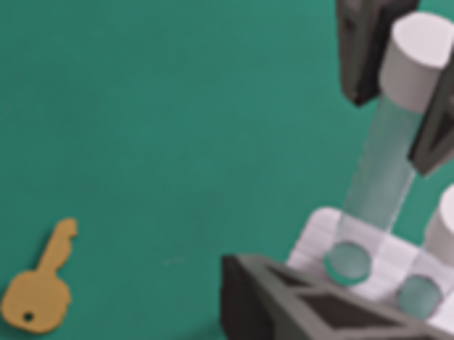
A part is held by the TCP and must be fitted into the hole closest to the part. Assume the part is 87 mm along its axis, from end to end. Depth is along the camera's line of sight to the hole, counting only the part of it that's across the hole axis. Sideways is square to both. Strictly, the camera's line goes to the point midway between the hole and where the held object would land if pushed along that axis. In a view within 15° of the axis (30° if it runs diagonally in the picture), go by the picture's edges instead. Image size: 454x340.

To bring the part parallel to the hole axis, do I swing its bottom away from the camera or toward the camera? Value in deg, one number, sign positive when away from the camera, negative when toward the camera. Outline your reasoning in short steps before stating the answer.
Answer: If it were straight, the part would be seen about 31° from end-on
It's seen about 36° from end-on
Its upper end leans 36 - 31 = 5° away from the camera, so its bottom points toward the camera
Answer: 5
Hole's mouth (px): (348, 263)
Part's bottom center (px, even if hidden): (350, 259)
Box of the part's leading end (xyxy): [329, 241, 371, 277]
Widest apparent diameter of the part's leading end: 43 px
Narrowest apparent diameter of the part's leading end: 36 px
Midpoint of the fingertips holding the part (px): (398, 123)
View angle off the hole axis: 31°
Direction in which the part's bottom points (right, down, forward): [0.03, 0.64, 0.76]
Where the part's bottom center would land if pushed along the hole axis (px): (348, 263)
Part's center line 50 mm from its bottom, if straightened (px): (391, 163)
